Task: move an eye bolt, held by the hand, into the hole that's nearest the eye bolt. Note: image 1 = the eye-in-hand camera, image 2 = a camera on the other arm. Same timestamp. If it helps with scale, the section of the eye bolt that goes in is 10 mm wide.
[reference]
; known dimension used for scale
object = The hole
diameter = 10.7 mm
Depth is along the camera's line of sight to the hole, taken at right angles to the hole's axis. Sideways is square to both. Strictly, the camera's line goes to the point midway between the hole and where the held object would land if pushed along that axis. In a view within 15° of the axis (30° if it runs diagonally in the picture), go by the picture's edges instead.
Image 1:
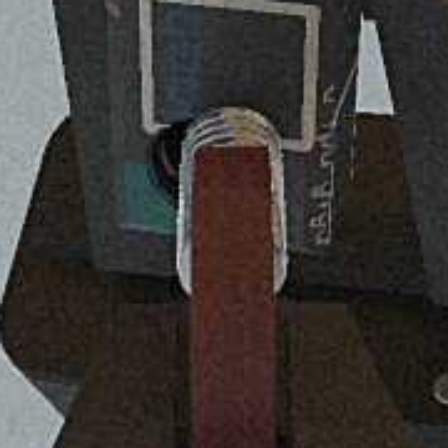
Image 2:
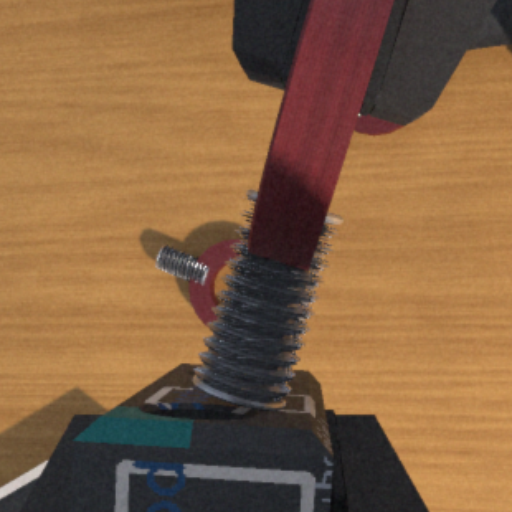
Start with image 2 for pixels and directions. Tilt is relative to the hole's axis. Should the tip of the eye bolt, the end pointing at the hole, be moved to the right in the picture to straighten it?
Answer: Yes
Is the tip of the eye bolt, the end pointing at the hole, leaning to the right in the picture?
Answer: No
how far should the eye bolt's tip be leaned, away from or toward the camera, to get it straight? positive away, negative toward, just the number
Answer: -6°
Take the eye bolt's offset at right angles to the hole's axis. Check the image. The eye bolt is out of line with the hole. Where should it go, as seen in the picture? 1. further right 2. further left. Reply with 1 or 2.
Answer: 2
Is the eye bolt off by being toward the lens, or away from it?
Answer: Away from the lens, 3.5 mm.
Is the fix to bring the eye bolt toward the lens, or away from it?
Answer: Toward the lens, 3.5 mm.
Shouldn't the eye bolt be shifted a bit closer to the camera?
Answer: Yes
